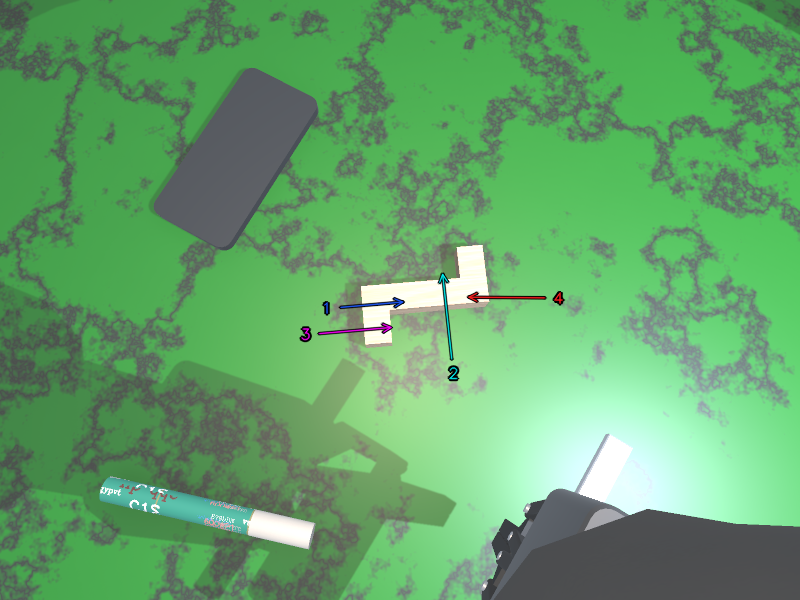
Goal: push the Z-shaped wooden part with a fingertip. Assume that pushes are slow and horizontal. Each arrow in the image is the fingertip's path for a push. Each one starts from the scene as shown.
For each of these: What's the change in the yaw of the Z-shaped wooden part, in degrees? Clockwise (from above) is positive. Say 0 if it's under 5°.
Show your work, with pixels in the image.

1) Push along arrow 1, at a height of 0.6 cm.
Center of mass: (424, 296)
Path: (340, 307) to (402, 302)
Looking along the push, its line passes 0.2 cm right of the center of mass.
That leaves almost no lever to turn it.
Answer: 0

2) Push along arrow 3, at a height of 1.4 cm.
Center of mass: (424, 296)
Path: (318, 333) to (390, 327)
Looking along the push, its line passes 2.1 cm right of the center of mass.
Pushing on the right turns it counterclockwise.
Answer: -10

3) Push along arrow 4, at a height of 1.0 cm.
Center of mass: (424, 296)
Path: (544, 297) to (469, 297)
The line of the push goes through the center of mass.
That leaves almost no lever to turn it.
Answer: 0
